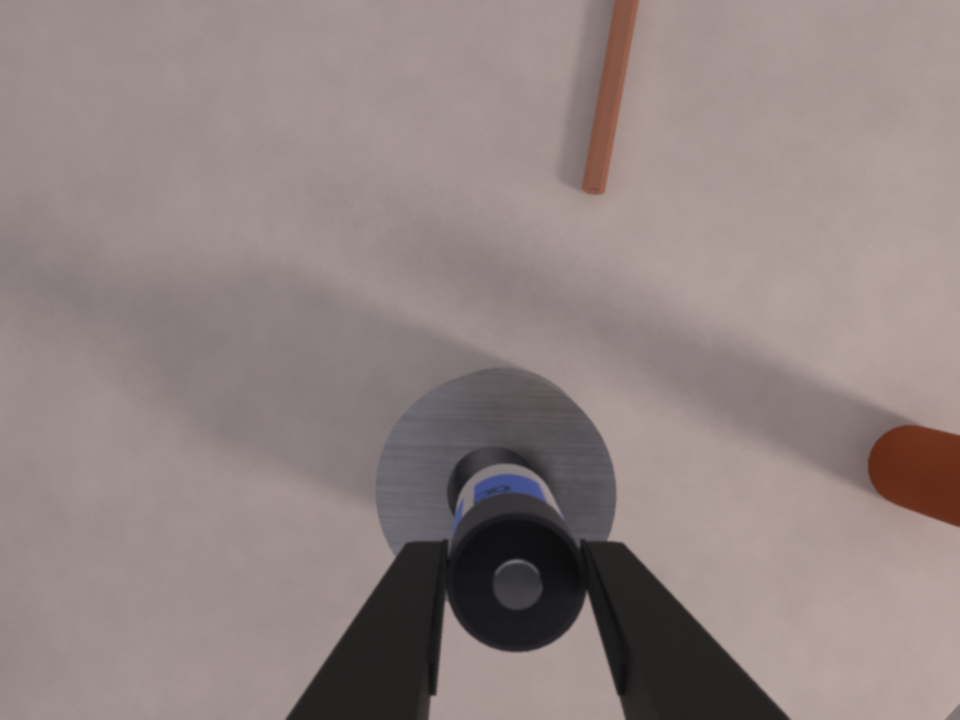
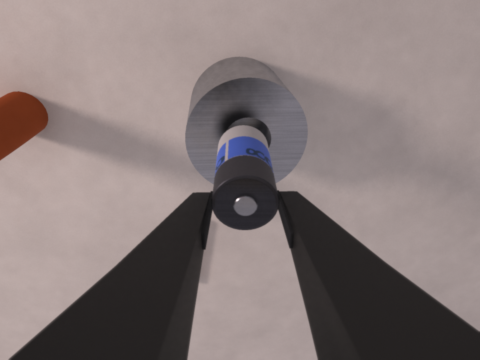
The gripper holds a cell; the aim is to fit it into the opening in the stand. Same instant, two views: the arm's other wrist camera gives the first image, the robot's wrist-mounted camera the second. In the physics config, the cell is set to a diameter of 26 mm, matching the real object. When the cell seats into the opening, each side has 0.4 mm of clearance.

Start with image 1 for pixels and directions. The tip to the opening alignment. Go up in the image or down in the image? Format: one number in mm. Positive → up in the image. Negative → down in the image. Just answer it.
1.9
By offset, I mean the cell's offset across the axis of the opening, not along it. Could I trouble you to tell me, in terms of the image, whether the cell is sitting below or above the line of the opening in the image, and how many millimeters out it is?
Below, 1.9 mm
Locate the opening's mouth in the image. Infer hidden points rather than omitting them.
(493, 493)
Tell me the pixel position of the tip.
(505, 512)
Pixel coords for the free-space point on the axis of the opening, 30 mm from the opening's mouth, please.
(486, 521)
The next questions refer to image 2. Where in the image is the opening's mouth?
(247, 140)
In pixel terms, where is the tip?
(243, 148)
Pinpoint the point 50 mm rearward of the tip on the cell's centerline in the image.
(245, 205)
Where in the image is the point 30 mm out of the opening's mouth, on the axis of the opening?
(254, 165)
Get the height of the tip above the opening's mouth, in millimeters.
14.4 mm
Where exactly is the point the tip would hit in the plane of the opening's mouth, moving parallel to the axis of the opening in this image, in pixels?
(240, 137)
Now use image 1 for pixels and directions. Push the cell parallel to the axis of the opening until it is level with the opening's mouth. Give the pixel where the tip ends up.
(507, 499)
